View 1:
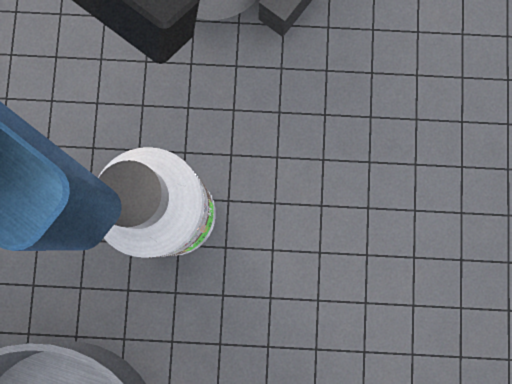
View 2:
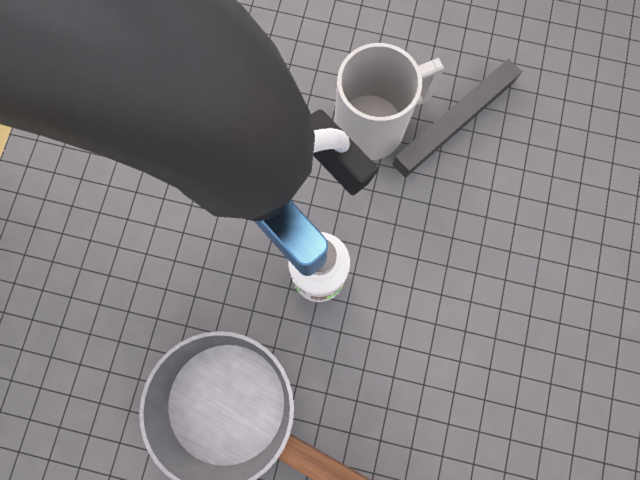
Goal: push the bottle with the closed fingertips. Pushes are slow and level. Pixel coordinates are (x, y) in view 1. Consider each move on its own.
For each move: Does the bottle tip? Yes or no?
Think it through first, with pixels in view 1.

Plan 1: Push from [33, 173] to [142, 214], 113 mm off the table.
Center of mass: [159, 207]
The push is 113 mm up, and the edge of the base is 27 mm past the center of mass.
Tipping takes table friction over about 0.2, and most tables have more.
Answer: Yes

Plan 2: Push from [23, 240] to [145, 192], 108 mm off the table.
Center of mass: [159, 207]
The push is 108 mm up, and the edge of the base is 27 mm past the center of mass.
Tipping takes table friction over about 0.2, and most tables have more.
Answer: Yes
